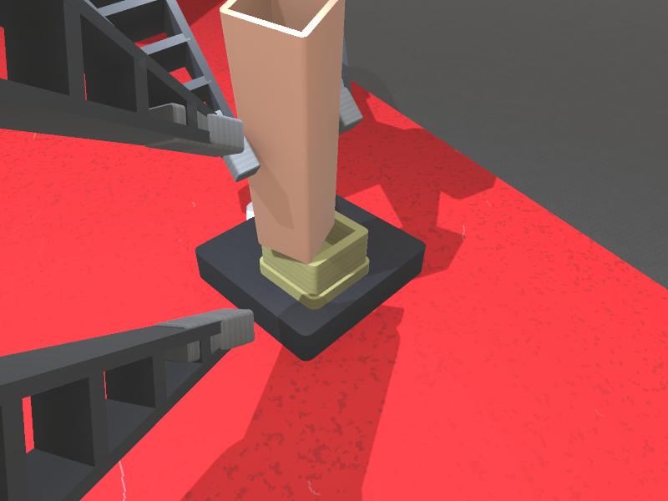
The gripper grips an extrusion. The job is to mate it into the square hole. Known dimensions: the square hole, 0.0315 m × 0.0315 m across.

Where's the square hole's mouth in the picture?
[314, 230]
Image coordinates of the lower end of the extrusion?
[296, 232]
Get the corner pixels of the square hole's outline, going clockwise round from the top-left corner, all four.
[272, 230], [314, 206], [355, 230], [314, 257]
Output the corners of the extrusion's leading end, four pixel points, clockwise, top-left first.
[285, 201], [335, 221], [309, 265], [256, 242]
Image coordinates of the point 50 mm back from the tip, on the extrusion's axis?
[293, 164]
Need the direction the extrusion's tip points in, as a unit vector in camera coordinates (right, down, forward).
[-0.03, 0.55, 0.83]
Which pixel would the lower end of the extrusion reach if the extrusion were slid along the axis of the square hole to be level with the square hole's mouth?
[297, 240]
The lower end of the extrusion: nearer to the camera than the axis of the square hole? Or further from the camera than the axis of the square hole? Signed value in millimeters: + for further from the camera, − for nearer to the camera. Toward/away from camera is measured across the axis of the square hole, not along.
-8.4
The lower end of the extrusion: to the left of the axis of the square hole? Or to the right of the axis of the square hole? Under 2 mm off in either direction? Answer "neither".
Left
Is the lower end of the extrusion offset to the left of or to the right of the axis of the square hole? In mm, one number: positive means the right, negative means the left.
-9.2
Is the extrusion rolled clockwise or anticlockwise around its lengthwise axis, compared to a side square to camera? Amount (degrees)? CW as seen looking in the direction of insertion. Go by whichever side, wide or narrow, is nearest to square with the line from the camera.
Clockwise, 30°
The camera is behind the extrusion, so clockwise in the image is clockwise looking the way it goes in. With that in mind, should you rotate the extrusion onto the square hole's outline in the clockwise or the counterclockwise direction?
Rotate it in the clockwise direction.
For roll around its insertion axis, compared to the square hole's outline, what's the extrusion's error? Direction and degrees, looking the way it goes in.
Counterclockwise 19°
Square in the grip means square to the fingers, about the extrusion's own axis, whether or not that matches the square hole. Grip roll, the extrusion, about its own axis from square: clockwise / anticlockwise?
Anticlockwise
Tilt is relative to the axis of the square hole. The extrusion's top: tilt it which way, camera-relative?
Away from the camera.
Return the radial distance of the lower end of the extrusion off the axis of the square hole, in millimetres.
12.5 mm
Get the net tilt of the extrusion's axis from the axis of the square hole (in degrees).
17°
